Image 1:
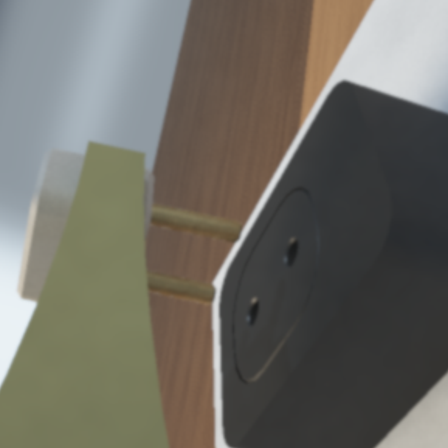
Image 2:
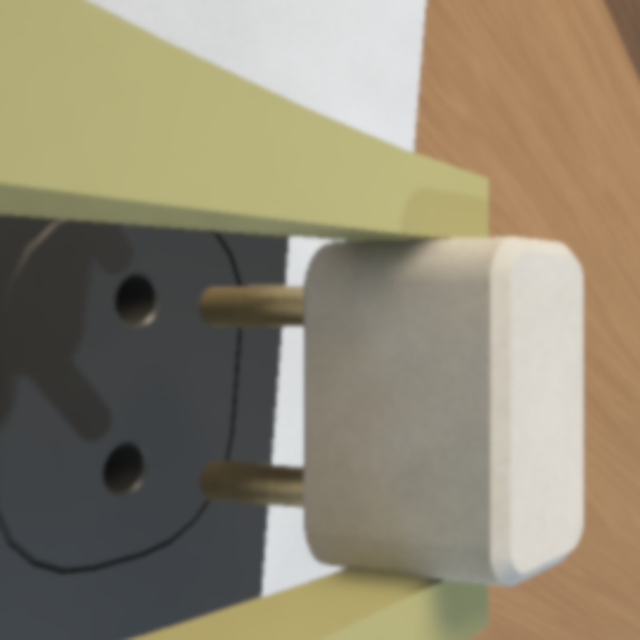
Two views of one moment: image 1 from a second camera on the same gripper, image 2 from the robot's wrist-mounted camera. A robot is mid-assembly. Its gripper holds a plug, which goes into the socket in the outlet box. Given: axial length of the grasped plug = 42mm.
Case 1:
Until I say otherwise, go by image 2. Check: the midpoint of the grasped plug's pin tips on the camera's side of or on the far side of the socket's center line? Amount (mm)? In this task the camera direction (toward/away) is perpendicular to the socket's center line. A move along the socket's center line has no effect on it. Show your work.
Image 2: leading end at (210, 393), socket at (132, 384)
Image 1: leading end at (226, 265), socket at (271, 283)
Let g be the gap along the axis, d the offset away from image 2's camera, and s the offset downward in image 2
s ≈ -0.5 mm
In image 2 it looks 7.8 mm out along the axis: 0.69 g + 0.72 d = 7.8
In image 1 it looks -0.9 mm across the axis (down is positive): -0.83 d - 0.56 s = -0.9
Solving: g = 9.8 mm, d = 1.4 mm
Answer: far side, 1.4 mm
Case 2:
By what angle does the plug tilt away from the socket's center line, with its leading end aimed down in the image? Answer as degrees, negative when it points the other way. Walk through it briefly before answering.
Leading end at (210, 393)
30 mm back along its center line: (444, 402)
If it were straight, that would be at (445, 433)
The difference has a component of 30.0 px up in the image
At about 10.18 px/mm, that's 30.0 / 10.18 = 2.9 mm
Its rear end leans asin(2.9 / 30) = 6° that way, so its leading end points down in the image
Answer: +6
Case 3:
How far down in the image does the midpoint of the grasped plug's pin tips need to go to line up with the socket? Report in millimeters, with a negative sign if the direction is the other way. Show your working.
Leading end at (210, 393), socket at (132, 384)
Gap along the axis ≈ 9.8 mm
Pushed straight in, it lands at (143, 381)
Its miss has a component of 4.9 px up in the image
Scale that way ≈ 9.03 px/mm
Offset = 4.9 / 9.03 = 0.5 mm
Answer: +0.5
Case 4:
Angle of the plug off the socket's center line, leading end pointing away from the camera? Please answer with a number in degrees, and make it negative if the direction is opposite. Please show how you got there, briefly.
Leading end at (210, 393)
30 mm back along its center line: (444, 402)
If it were straight, that would be at (445, 433)
The difference has a component of 5.7 px towards the camera
At about 5.28 px/mm, that's 5.7 / 5.28 = 1.1 mm
Its rear end leans asin(1.1 / 30) = 2° that way, so its leading end points away from the camera
Answer: +2
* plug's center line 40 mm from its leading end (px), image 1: (38, 225)
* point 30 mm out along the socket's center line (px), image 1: (134, 241)
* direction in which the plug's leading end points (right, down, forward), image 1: [0.98, 0.21, 0.02]
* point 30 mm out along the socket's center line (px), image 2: (354, 423)
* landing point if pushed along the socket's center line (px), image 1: (270, 278)
